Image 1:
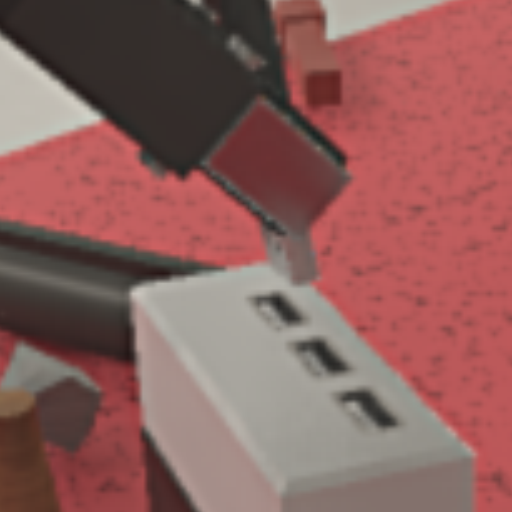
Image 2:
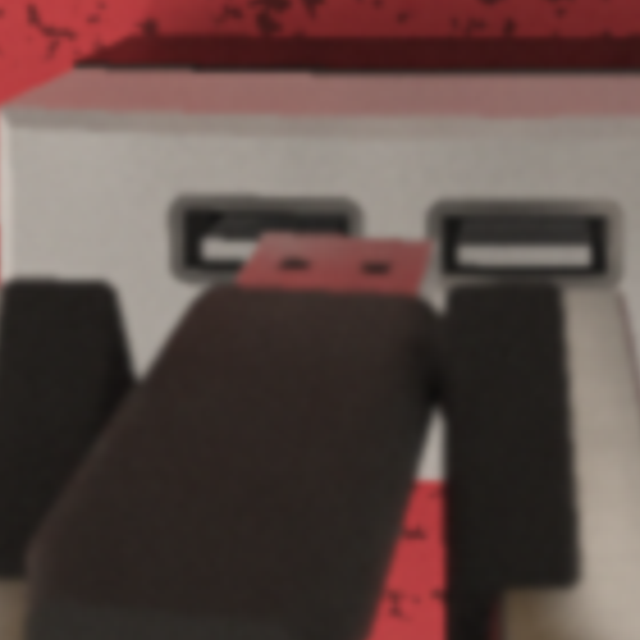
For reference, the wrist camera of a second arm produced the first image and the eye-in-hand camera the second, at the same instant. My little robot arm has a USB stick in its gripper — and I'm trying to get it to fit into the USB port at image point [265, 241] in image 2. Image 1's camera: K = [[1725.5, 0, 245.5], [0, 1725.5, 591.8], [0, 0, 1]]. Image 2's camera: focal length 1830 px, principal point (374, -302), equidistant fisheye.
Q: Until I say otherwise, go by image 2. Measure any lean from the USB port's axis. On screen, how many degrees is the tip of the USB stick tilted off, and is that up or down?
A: 9°, up
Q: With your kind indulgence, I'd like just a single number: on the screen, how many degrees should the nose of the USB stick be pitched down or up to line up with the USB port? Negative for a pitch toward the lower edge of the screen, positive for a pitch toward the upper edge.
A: -9°
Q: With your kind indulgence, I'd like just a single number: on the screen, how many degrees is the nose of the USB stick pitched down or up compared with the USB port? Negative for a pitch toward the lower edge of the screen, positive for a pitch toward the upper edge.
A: +9°
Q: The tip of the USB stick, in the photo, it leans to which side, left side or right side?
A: right
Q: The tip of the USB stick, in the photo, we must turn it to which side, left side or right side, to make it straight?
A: left
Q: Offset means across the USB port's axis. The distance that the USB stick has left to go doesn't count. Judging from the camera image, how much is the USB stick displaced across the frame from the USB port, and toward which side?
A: 7.1 mm toward the right
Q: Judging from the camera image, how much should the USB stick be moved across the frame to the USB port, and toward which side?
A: 7.1 mm toward the left
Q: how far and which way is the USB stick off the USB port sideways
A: 7.1 mm right
